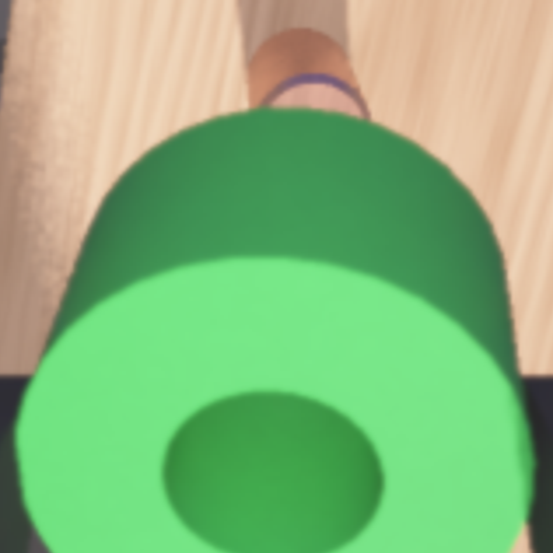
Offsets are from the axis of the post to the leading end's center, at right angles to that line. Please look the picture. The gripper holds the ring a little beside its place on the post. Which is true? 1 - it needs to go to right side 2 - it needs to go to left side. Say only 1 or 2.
1
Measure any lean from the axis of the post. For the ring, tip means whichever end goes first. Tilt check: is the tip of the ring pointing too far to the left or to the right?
right
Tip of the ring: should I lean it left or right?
Left.
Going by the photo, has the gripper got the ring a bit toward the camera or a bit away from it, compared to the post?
A bit toward the camera, 2.3 mm.
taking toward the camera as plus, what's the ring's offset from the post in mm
+2.3 mm
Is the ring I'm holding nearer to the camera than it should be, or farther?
It's nearer than it should be.
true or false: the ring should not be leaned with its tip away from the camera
false
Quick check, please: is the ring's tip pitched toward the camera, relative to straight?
Yes
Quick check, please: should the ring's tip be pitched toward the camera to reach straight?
No
